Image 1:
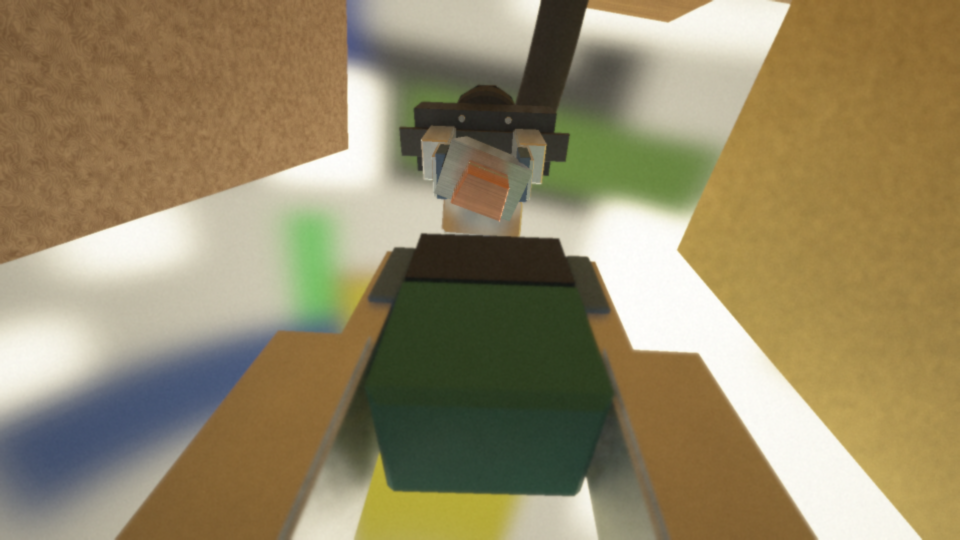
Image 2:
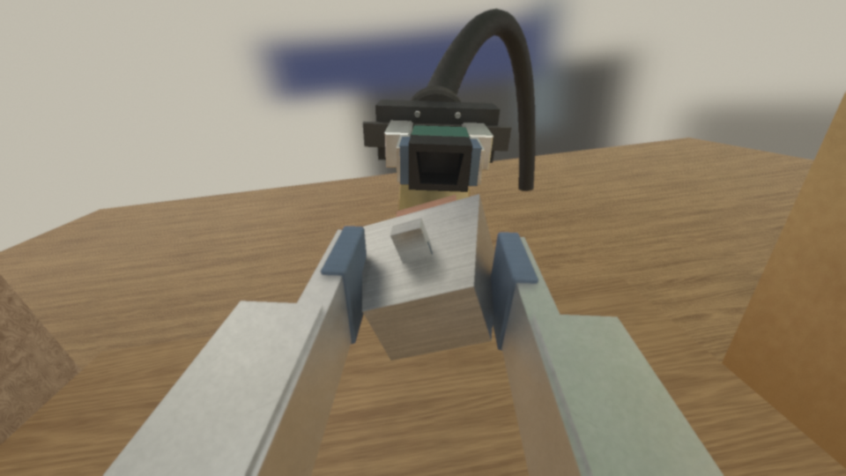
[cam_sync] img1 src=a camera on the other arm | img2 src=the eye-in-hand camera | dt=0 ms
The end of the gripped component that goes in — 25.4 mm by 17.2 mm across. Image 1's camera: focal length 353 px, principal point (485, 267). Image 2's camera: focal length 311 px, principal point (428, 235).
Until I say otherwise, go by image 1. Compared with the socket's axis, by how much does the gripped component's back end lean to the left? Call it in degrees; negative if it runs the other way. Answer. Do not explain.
0
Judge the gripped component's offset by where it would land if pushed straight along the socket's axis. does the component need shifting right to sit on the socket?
yes
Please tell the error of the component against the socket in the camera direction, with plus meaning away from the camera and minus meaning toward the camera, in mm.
+0.7 mm
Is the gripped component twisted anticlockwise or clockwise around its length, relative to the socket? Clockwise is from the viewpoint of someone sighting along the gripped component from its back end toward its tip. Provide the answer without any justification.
Anticlockwise
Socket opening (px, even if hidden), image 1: (488, 279)
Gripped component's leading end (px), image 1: (481, 197)
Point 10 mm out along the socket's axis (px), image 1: (488, 262)
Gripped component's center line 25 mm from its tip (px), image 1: (482, 180)
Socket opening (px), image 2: (439, 168)
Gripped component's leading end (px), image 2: (432, 219)
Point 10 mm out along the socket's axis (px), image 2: (439, 174)
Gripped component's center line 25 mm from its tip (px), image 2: (431, 252)
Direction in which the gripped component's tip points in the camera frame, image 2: [0.03, -0.51, 0.86]
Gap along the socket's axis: 6.90 cm
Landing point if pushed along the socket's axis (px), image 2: (434, 167)
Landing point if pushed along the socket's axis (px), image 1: (477, 281)
